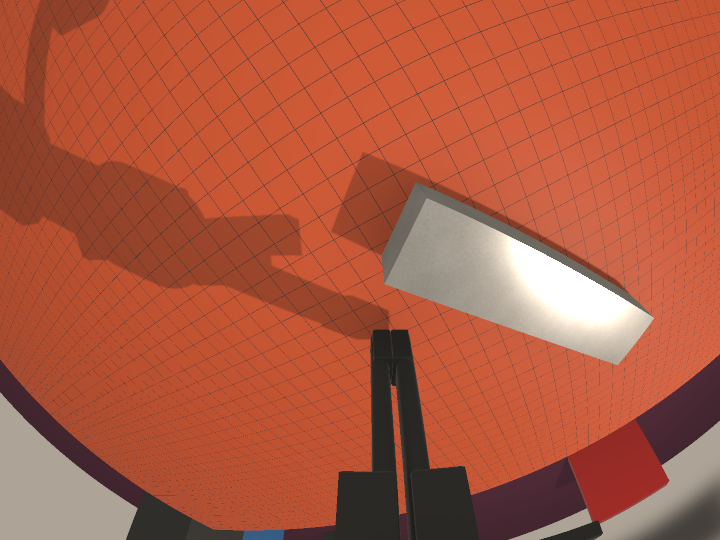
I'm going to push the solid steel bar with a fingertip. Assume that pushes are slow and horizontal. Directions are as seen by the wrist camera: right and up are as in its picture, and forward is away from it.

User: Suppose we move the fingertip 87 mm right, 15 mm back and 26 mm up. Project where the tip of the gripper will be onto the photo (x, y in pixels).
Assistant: (556, 292)

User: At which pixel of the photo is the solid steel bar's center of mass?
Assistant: (545, 291)

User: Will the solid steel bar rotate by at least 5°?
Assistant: No.
